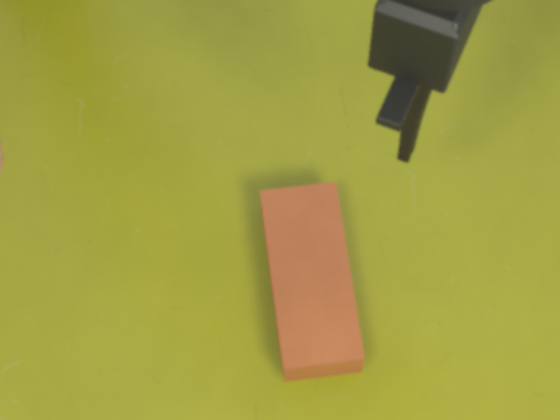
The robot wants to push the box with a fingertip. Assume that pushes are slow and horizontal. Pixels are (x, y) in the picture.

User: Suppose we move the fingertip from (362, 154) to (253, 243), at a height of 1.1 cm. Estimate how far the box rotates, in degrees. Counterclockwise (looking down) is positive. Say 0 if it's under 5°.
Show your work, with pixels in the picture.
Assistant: In the picture, it goes mostly left.
The center of mass is at (310, 280).
The push's line passes above the center of mass.
Pushing left, above the center of mass, turns it counterclockwise.
Answer: 27
